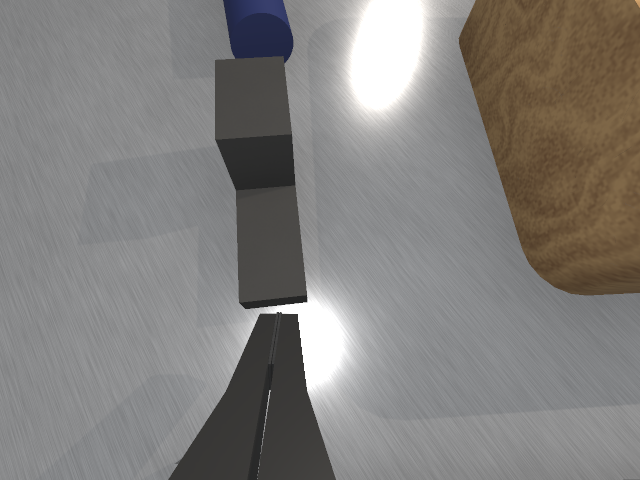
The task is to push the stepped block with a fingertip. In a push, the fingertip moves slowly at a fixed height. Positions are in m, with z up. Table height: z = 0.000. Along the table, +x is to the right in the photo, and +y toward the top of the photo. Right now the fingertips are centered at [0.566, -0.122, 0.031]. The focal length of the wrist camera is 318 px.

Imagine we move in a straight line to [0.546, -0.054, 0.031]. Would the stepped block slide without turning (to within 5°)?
No.

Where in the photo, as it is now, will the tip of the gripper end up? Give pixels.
[240, 158]

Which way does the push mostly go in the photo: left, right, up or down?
up

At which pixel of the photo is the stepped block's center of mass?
[263, 169]

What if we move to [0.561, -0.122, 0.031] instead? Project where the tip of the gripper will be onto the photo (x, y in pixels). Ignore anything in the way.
[265, 323]
